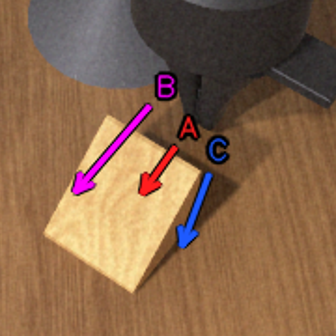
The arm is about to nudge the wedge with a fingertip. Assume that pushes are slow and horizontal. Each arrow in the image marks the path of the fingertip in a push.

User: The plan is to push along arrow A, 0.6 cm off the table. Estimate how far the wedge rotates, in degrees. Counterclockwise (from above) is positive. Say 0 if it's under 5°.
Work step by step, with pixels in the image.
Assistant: The push goes from (174, 148) to (143, 192).
In the image, it goes mostly down.
The center of mass is at (129, 200). Projected to the push's height, it's at (128, 208).
The push's line passes through the center of mass.
Pushing down, through the center of mass, slides it with almost no turn.
Answer: 0
